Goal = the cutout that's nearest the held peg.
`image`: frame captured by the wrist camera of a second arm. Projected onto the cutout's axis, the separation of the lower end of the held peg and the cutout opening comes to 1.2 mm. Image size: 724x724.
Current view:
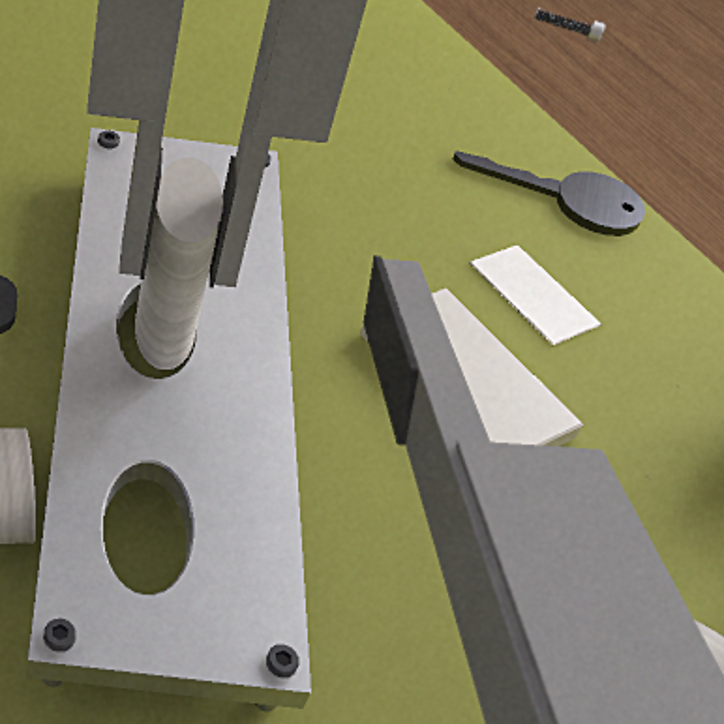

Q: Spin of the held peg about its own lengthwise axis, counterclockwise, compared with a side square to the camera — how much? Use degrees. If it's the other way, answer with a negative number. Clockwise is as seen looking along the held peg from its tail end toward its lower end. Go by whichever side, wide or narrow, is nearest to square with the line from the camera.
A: 6

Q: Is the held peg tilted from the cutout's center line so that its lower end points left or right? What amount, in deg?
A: 1 deg right

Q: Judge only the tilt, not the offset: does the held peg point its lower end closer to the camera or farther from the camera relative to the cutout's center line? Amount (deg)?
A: 0 deg
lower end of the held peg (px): x=165, y=325
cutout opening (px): x=156, y=326
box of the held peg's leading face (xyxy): [135, 284, 195, 369]
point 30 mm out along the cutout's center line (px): x=175, y=237
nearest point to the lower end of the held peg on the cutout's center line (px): x=157, y=323
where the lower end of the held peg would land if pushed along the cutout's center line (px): x=164, y=328
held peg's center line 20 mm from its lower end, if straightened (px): x=177, y=267
